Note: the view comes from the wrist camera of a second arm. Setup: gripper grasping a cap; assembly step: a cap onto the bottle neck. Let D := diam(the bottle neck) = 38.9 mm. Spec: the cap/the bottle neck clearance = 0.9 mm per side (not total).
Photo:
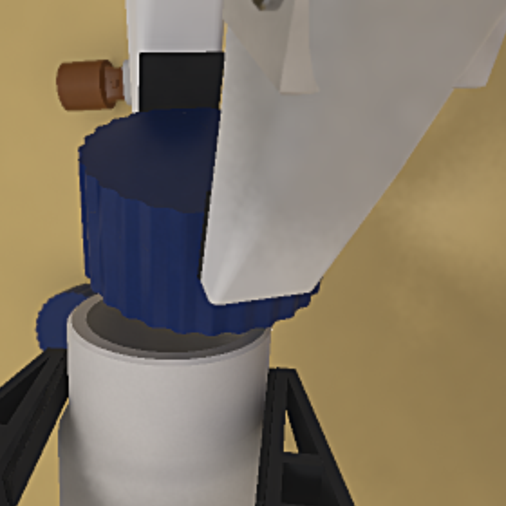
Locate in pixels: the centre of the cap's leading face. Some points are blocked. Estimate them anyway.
(205, 260)
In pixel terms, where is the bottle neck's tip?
(171, 315)
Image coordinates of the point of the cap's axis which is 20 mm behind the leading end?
(210, 164)
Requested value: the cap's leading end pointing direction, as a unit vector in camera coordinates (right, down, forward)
[-0.08, 0.85, 0.53]
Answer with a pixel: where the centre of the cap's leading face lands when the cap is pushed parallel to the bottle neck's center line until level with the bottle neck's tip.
(203, 314)
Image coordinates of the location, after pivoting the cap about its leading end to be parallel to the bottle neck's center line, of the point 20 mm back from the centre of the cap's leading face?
(209, 155)
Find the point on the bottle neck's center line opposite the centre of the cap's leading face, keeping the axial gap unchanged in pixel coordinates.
(172, 261)
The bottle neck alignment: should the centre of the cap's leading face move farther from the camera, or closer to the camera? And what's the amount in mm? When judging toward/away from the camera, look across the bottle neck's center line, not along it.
Closer, 0.7 mm
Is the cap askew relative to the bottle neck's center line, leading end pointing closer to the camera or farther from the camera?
Farther
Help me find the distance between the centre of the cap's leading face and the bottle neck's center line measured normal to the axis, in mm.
6.2 mm
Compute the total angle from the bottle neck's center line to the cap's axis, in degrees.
14 degrees
